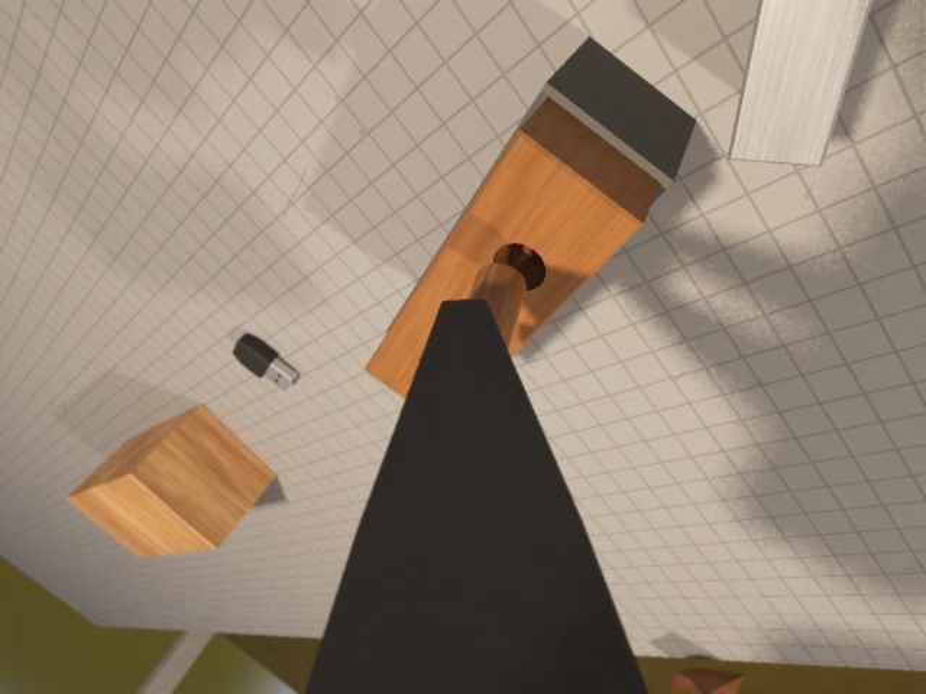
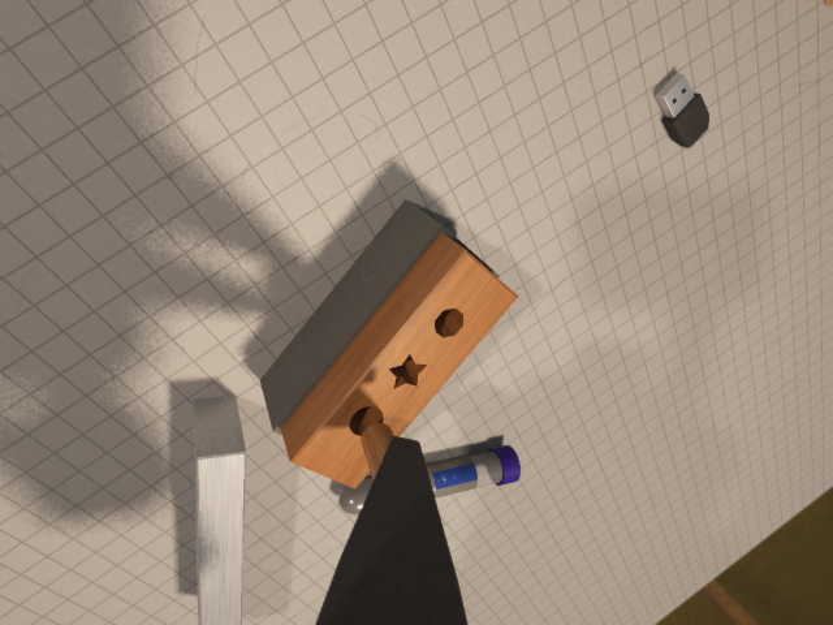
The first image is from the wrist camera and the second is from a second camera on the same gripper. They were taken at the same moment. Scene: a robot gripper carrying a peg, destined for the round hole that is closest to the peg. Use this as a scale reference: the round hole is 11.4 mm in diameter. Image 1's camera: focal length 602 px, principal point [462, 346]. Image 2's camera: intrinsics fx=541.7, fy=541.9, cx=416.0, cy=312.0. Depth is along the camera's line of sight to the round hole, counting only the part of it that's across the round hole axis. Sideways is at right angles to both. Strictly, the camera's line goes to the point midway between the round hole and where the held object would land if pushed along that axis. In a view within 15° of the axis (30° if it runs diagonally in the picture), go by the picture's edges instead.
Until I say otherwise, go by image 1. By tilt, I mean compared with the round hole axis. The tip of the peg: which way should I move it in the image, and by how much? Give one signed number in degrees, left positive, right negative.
-9.6°
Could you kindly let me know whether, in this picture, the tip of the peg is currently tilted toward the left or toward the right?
The tip is tilted toward the left.
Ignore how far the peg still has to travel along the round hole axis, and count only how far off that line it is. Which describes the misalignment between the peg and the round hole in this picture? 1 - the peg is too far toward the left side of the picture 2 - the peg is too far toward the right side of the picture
1
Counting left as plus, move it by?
-1 mm
